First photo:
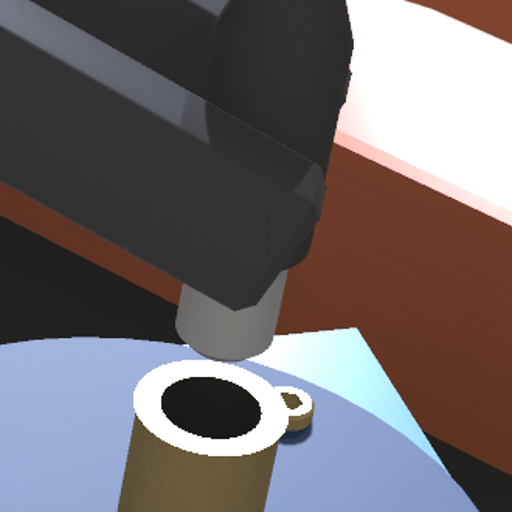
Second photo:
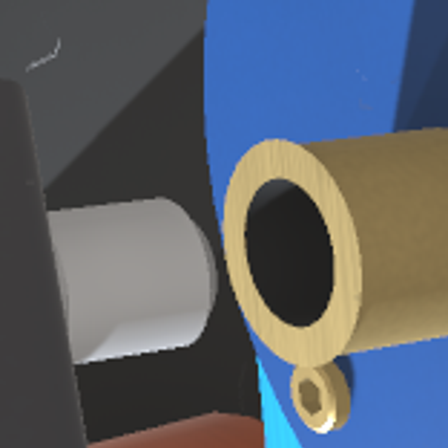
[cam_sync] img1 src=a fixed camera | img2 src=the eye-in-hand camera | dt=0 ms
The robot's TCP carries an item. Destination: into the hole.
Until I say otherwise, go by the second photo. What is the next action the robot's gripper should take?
It's lined up and straight, so slide it straight in.

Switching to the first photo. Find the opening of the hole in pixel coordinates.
(211, 407)

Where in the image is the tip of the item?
(222, 341)

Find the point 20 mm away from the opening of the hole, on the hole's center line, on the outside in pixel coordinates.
(241, 255)

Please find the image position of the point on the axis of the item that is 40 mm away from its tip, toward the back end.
(287, 23)

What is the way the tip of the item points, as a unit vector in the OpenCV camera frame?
[-0.22, 0.85, 0.47]

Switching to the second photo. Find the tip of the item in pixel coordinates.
(188, 269)

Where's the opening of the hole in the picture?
(287, 252)

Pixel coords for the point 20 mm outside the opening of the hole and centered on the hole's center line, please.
(47, 287)

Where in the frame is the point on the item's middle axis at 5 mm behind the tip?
(127, 277)

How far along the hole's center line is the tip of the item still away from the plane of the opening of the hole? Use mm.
8.8 mm

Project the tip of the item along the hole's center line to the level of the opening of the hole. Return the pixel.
(289, 254)

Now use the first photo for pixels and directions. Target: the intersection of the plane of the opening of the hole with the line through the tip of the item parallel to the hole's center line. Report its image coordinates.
(209, 407)

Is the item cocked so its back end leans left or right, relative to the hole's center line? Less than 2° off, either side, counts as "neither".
neither
